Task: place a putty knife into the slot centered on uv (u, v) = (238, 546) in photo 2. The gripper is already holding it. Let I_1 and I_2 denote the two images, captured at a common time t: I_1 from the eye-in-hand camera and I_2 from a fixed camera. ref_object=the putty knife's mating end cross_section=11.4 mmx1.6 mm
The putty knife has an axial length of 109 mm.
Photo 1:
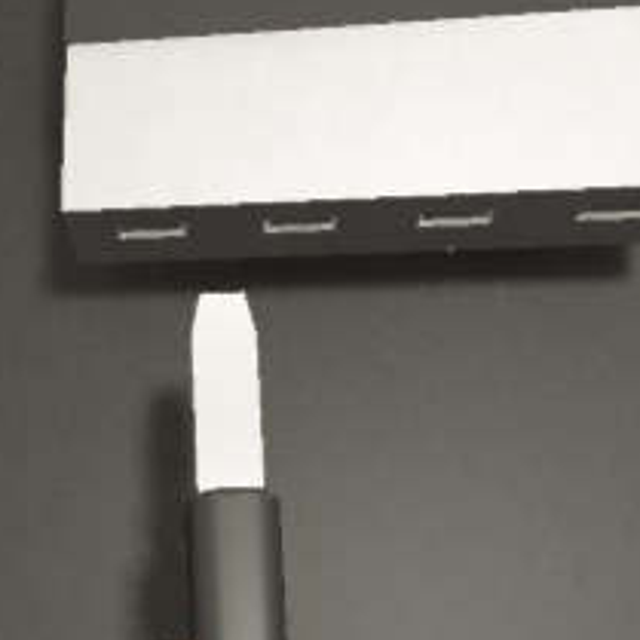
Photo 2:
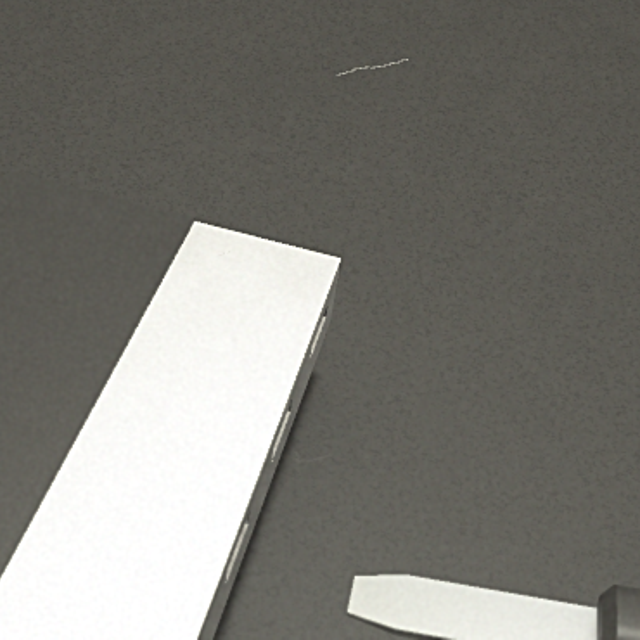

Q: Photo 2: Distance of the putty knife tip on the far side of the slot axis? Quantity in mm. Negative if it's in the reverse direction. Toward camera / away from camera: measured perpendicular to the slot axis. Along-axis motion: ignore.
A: -22

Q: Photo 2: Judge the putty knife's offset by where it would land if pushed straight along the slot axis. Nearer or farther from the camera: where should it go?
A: farther

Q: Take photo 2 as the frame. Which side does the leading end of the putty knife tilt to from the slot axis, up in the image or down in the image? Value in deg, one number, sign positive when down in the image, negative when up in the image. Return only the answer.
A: 6

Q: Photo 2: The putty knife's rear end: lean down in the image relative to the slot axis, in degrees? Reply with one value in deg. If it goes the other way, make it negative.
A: -6

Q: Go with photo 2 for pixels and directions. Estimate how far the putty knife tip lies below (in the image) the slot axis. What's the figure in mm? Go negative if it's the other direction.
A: 3

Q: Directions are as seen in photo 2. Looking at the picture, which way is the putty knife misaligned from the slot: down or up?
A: Down

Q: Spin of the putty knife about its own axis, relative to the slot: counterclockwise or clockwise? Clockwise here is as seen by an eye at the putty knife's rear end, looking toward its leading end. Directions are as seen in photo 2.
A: clockwise

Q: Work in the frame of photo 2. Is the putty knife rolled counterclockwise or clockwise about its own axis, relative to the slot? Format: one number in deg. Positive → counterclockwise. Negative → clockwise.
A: -5
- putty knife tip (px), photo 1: (221, 295)
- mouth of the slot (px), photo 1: (300, 225)
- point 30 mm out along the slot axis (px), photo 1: (297, 372)
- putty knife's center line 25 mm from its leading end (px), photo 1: (227, 425)
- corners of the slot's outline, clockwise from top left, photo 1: (269, 222), (333, 219), (331, 227), (268, 230)
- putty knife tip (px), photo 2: (351, 595)
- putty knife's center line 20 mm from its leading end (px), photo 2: (476, 618)
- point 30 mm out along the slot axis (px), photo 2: (401, 593)
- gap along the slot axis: 22 mm
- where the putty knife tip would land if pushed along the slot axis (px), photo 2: (219, 557)
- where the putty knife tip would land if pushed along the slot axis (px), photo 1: (224, 176)

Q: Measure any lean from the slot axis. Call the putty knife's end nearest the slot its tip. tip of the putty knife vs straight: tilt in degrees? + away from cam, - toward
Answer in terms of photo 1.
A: +5°

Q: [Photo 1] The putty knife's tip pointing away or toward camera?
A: away

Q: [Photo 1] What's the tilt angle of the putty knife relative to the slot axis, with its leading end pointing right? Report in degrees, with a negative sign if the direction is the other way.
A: -4
